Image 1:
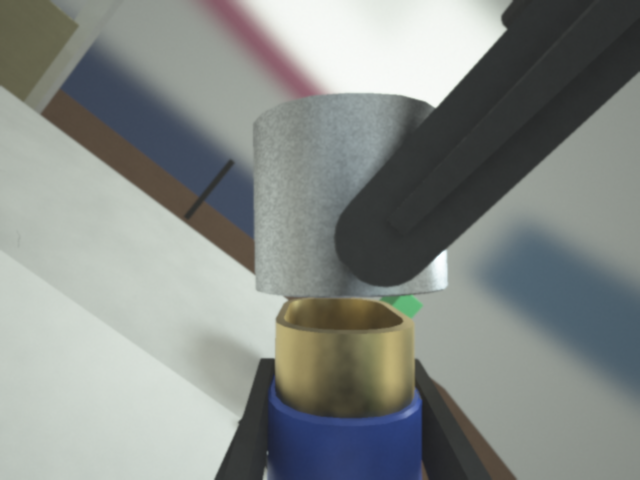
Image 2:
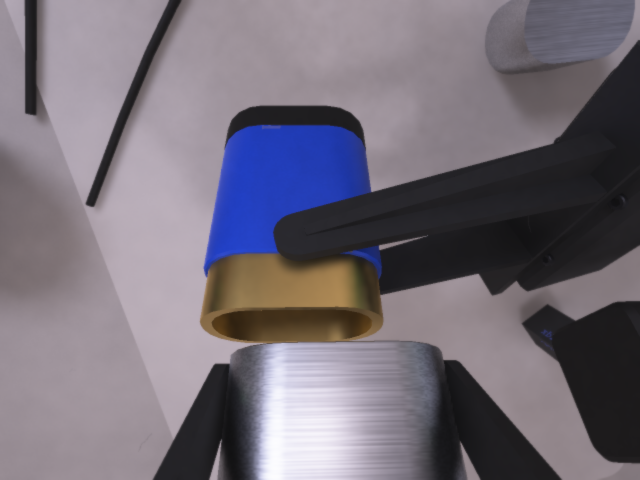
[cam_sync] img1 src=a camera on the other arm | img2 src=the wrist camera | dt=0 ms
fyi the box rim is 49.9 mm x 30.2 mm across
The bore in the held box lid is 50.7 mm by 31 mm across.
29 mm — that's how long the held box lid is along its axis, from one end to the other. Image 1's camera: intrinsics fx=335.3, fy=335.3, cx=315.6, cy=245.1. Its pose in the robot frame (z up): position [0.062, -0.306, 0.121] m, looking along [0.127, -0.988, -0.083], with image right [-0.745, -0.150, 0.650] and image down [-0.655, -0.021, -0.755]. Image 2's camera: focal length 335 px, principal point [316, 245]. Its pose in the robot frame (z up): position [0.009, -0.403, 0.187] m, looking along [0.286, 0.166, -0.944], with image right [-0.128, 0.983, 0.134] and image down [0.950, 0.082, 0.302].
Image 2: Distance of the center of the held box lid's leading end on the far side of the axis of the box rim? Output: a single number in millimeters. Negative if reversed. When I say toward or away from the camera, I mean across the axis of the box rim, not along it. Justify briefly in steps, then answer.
Image 2: leading end at [335, 357], box rim at [293, 327]
Image 1: leading end at [342, 281], box rim at [339, 310]
Let g be the gap along the axis, d the offset away from image 2's camera, and s the offset to the right in image 2
s ≈ 11.4 mm
In image 2 it looks 7.9 mm out along the axis: 0.95 g + 0.31 d - 0.02 s = 7.9
In image 1 it looks 0.7 mm across the axis (right is positive): -0.99 d + 0.1 s = 0.7
Solving: g = 8.4 mm, d = 0.4 mm
=> +0.4
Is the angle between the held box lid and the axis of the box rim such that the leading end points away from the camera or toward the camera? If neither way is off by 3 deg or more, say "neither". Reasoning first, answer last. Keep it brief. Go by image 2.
If it were straight, the held box lid would be seen about 77° from end-on
It's seen about 78° from end-on
Its rear end leans 78 - 77 = 1° away from the camera, so its leading end points toward the camera
=> neither
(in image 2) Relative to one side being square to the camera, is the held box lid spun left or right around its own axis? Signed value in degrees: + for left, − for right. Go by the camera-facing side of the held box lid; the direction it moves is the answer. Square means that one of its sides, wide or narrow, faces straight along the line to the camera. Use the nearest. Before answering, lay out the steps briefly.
Across its leading end, its midline runs from [232, 359] to [436, 356]
Square to the camera, that would run from [234, 361] to [438, 354]
So it's rolled about 5° right
=> -5
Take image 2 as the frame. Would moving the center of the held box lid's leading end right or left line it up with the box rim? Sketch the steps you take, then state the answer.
Leading end at [335, 357], box rim at [293, 327]
Gap along the axis ≈ 8.4 mm
Pushed straight on, it lands at [333, 327]
Its miss has a component of 40.7 px right
Scale that way ≈ 3.58 px/mm
Offset = 40.7 / 3.58 = 11.4 mm
=> Left
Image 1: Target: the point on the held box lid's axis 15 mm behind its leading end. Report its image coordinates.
[341, 213]
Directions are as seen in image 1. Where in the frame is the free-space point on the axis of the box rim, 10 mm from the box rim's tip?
[339, 270]
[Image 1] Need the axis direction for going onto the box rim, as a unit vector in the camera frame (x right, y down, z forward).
[-0.01, 1.00, -0.02]
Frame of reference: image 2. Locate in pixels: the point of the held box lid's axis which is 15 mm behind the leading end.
[338, 421]
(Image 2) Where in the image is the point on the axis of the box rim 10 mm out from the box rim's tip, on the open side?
[292, 364]
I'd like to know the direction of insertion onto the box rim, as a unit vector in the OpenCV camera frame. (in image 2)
[-0.02, -0.85, 0.53]
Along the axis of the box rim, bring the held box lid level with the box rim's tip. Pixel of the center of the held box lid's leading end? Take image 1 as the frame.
[342, 319]
